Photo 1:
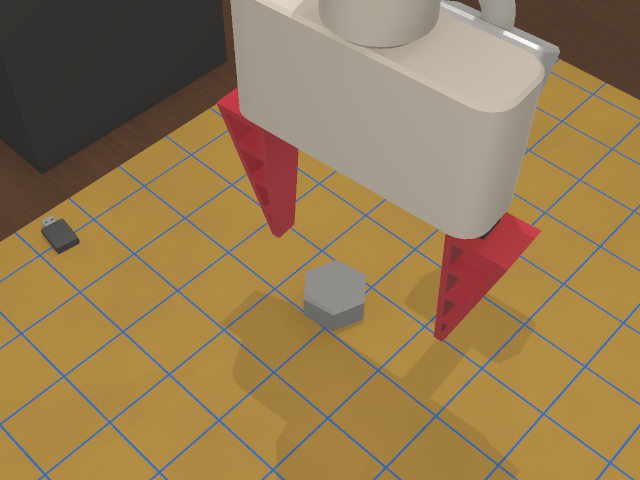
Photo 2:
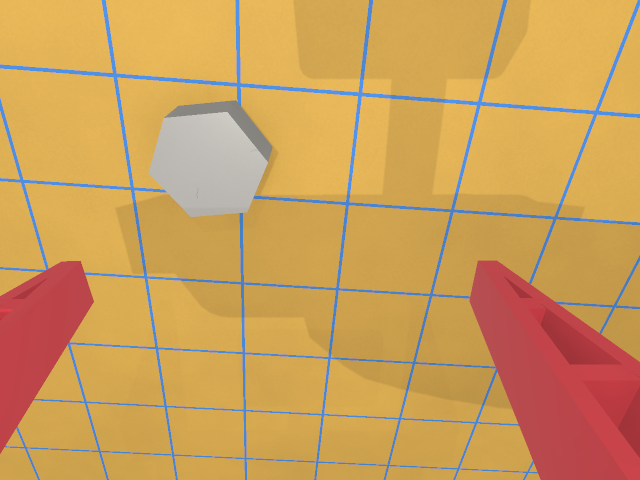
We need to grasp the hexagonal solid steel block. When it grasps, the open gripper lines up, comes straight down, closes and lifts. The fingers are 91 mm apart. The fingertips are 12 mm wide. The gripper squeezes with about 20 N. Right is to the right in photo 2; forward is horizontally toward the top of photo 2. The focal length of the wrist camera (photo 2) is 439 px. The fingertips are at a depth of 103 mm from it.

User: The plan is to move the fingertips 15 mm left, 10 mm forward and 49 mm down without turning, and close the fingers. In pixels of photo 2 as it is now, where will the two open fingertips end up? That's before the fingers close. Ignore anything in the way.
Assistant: (103, 167) and (385, 166)

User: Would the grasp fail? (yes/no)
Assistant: no
